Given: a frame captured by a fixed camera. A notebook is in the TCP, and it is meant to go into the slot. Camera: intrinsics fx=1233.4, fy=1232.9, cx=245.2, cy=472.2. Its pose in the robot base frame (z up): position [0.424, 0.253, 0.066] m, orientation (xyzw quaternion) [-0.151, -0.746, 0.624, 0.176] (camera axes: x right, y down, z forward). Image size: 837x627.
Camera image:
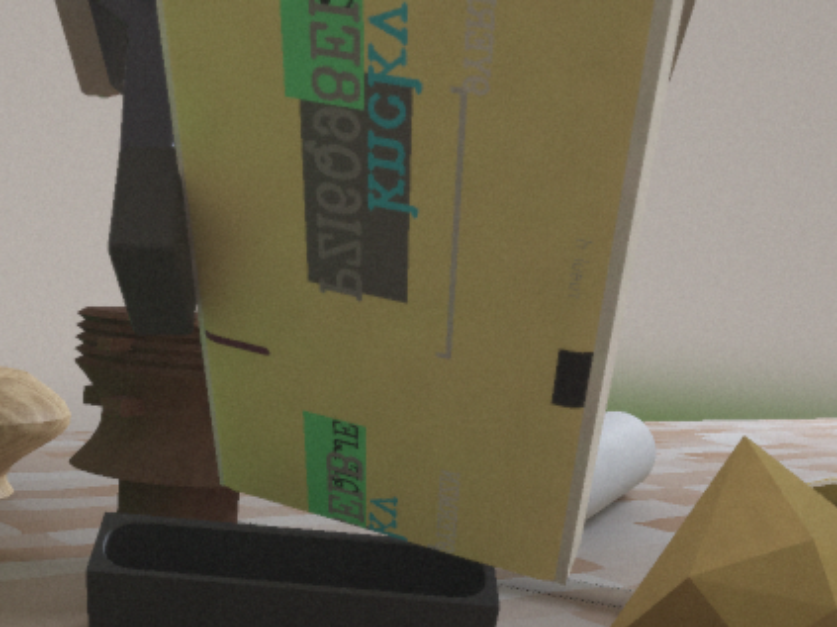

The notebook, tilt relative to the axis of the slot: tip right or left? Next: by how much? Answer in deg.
5° right

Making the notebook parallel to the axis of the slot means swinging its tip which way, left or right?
Left

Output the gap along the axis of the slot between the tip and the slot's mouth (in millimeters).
8

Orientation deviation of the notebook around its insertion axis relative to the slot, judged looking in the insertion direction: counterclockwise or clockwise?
clockwise

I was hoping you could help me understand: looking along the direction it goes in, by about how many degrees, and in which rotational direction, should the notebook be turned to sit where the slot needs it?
20° counterclockwise

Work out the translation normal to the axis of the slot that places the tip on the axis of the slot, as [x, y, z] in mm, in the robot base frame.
[18.8, -3.4, -2.9]

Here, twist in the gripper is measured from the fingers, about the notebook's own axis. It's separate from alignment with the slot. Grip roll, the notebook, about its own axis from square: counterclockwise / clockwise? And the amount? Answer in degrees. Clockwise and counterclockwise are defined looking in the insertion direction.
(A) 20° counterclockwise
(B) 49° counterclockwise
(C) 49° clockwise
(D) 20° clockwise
D

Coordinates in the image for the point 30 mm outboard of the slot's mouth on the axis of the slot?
(304, 424)

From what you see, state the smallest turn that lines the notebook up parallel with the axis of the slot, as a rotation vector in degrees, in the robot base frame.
[10, -11, 2]

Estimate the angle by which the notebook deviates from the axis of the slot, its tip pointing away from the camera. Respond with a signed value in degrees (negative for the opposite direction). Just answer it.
14

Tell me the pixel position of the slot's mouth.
(294, 557)

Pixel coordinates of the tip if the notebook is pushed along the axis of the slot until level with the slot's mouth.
(387, 543)

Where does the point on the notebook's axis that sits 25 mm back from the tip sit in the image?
(392, 420)

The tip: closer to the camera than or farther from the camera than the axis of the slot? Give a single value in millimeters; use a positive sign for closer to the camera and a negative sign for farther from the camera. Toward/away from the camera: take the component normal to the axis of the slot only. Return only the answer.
-8

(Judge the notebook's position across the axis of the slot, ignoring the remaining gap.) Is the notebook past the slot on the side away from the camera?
Yes

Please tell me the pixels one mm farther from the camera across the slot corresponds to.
3.1

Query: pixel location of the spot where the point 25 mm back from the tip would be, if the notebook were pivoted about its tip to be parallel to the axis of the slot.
(405, 400)
